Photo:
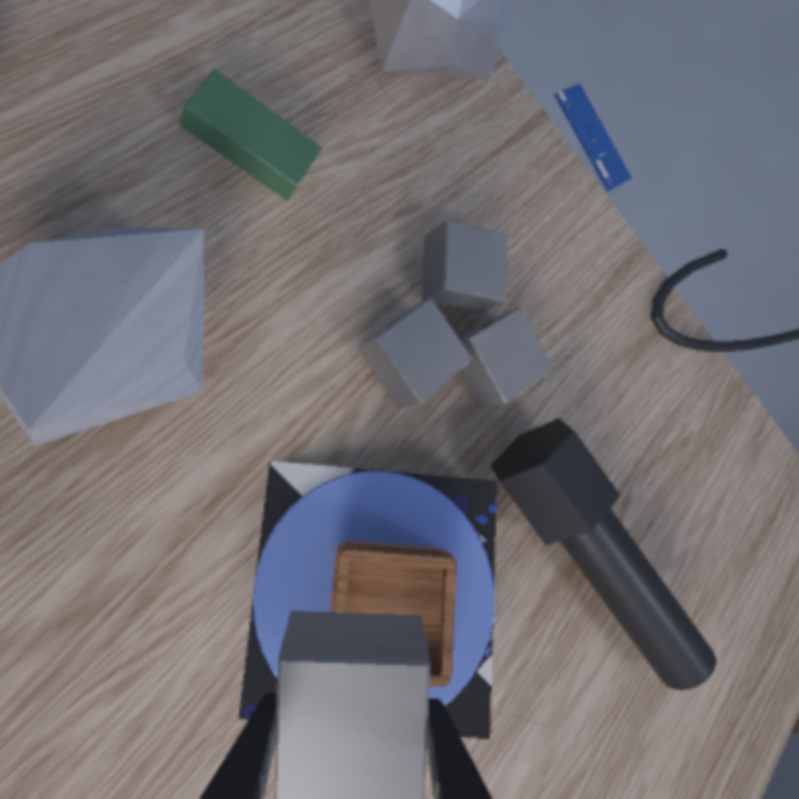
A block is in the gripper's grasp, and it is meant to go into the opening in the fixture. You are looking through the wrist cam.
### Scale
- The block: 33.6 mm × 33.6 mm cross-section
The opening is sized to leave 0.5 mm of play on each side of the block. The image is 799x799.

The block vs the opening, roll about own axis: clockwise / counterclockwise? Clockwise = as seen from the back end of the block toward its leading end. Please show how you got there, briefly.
Across its leading end, its midline runs from [291, 673] to [416, 677]
Matched to the opening, that would run from [291, 670] to [416, 681]
So it's rolled about 3° counterclockwise
So: counterclockwise
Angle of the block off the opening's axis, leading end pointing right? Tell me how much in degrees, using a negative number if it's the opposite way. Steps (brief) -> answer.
Leading end at [354, 675]
20 mm back along its center line: [351, 727]
If it were straight, that would be at [355, 700]
The difference has a component of 3.1 px left
At about 4.42 px/mm, that's 3.1 / 4.42 = 0.7 mm
Its back end leans asin(0.7 / 20) = 2° that way, so its leading end points right
So: 2
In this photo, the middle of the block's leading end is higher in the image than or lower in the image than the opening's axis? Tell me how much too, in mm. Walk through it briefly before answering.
Leading end at [354, 675], opening at [394, 617]
Gap along the axis ≈ 54.5 mm
Pushed straight in, it lands at [352, 631]
Its miss has a component of 13.8 px toward the bottom of the picture
Scale that way ≈ 3.16 px/mm
Offset = 13.8 / 3.16 = 4.4 mm
So: lower, 4.4 mm
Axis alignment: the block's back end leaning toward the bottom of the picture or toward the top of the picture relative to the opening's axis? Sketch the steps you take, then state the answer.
Leading end at [354, 675]
20 mm back along its center line: [351, 727]
If it were straight, that would be at [355, 700]
The difference has a component of 28.2 px toward the bottom of the picture
At about 4.97 px/mm, that's 28.2 / 4.97 = 5.7 mm
Its back end leans asin(5.7 / 20) = 17° that way, so its leading end points toward the top of the picture
So: down
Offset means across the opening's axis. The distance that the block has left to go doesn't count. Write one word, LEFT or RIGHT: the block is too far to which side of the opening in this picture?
LEFT
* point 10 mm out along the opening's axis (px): [396, 623]
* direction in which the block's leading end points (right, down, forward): [0.01, -0.03, 1.00]
